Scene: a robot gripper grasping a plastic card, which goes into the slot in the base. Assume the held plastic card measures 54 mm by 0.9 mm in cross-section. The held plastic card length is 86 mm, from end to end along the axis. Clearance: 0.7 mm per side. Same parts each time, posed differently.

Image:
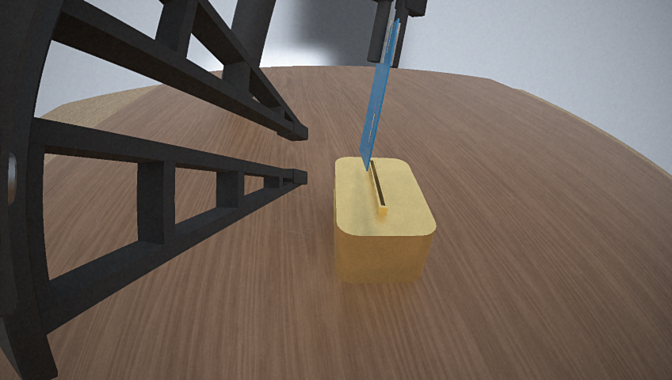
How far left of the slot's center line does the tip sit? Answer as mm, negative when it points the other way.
10
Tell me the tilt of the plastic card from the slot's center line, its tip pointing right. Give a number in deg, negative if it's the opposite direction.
-7
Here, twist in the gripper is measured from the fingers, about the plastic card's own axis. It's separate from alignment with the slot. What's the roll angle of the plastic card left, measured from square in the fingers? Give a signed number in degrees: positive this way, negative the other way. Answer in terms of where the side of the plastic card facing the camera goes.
28
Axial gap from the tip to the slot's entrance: 8 mm

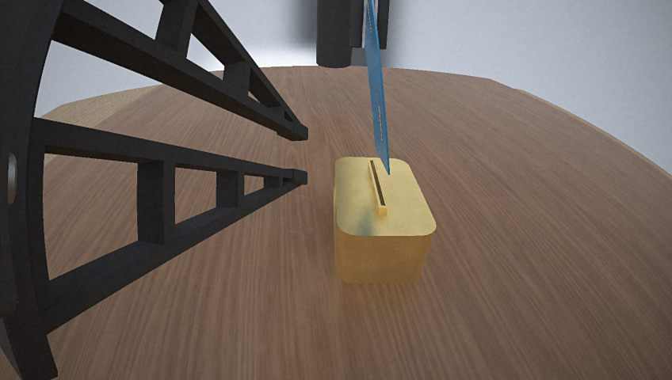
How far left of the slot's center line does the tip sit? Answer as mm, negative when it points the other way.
-1
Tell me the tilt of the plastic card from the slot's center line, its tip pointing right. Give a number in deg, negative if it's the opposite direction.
10
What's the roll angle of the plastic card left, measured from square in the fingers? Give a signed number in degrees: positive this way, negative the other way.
1
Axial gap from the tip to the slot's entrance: 19 mm

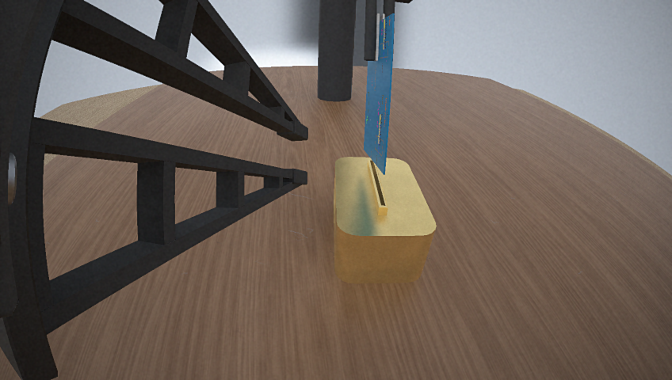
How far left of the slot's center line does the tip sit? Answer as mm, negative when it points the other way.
4
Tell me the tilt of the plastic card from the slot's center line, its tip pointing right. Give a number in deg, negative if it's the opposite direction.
2
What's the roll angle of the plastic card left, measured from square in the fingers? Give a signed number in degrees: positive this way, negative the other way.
-6
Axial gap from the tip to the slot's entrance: 9 mm

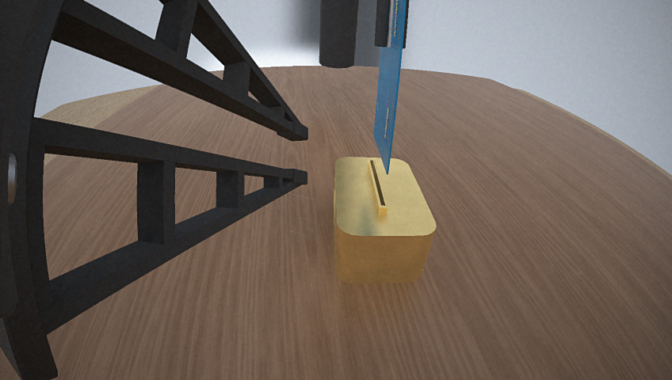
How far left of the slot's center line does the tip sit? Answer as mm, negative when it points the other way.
0
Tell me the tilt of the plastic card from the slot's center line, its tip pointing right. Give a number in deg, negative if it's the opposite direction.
0
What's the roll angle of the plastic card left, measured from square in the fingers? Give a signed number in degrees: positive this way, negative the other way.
0
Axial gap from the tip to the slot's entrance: 19 mm
